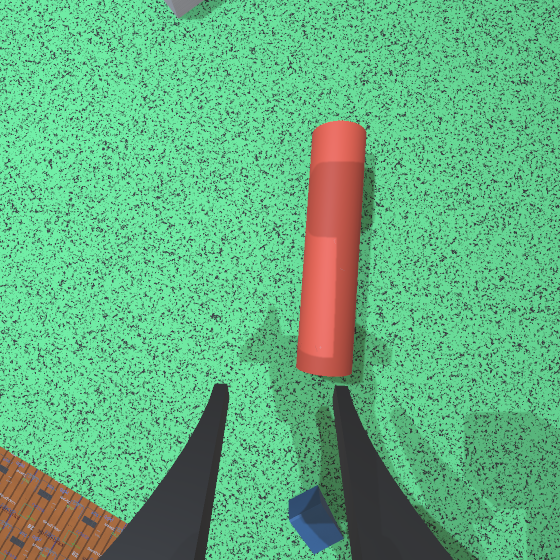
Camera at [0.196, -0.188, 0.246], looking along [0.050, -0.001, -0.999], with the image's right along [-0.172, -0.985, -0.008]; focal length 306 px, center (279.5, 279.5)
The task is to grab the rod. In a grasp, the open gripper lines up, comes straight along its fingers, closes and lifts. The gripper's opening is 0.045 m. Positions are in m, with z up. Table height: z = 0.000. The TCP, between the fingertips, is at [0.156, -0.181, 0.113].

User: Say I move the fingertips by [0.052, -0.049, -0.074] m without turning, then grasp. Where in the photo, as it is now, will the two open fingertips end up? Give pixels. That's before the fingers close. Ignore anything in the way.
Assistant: [306, 266] and [373, 267]

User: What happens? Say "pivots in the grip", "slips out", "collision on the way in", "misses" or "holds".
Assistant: slips out
